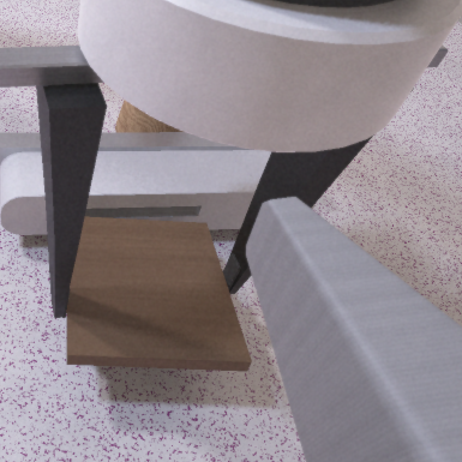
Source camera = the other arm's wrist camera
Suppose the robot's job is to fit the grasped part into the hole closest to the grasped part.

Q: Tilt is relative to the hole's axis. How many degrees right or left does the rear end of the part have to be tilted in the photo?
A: 4.2° right.
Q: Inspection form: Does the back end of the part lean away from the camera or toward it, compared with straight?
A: The back end leans 6.8° toward the camera.
